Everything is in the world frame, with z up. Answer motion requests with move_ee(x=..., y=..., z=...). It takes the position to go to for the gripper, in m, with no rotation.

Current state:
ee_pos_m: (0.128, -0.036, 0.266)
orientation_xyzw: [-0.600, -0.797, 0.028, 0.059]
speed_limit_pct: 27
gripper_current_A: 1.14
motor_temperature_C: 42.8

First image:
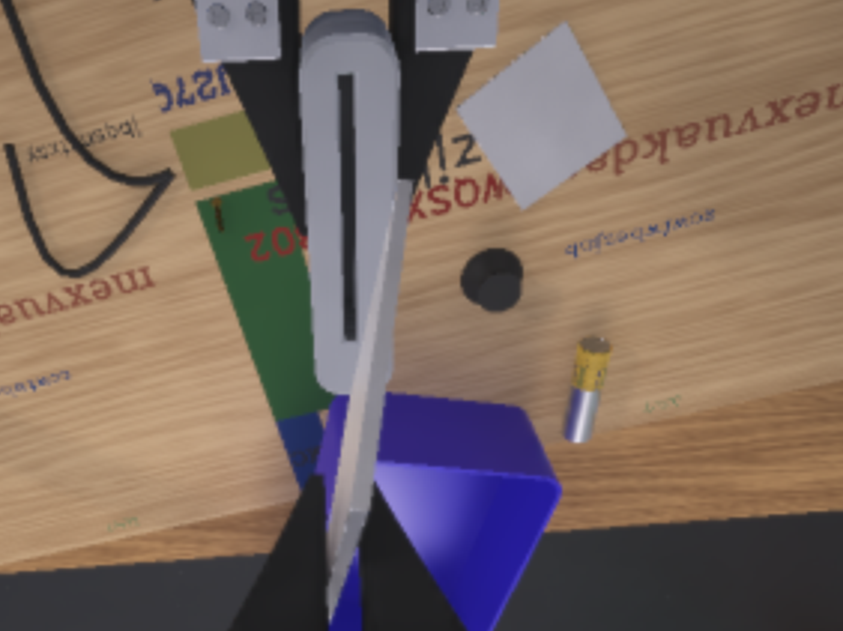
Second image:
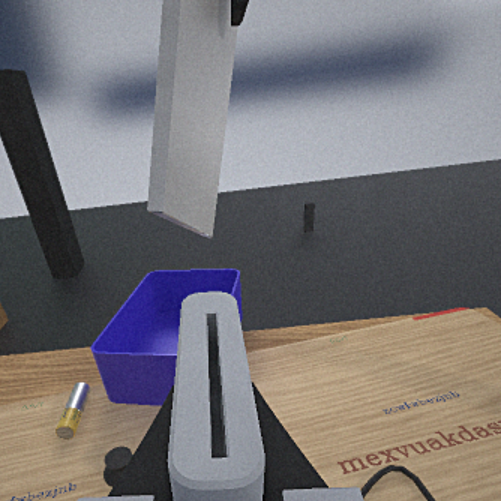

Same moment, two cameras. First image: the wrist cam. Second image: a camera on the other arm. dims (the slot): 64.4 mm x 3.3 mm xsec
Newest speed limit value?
27%
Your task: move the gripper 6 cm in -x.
move_ee(x=0.068, y=-0.036, z=0.266)
